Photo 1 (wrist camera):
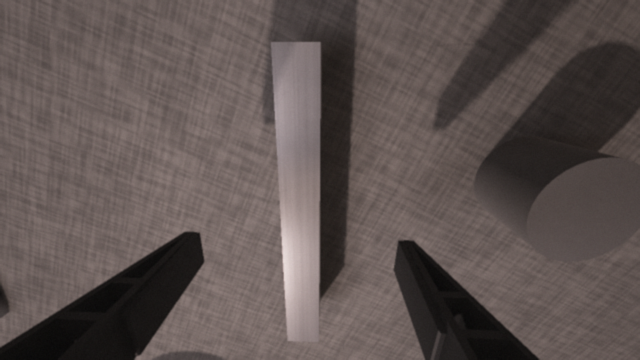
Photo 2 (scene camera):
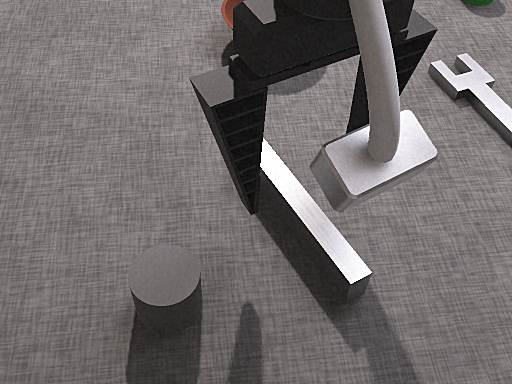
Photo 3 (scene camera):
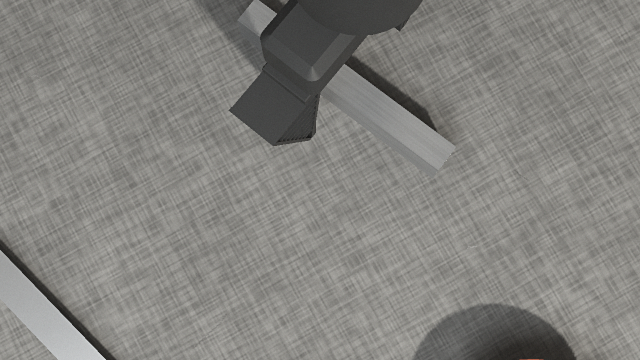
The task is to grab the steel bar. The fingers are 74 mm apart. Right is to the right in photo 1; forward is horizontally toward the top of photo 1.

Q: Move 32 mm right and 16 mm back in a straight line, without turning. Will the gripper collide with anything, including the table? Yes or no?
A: No
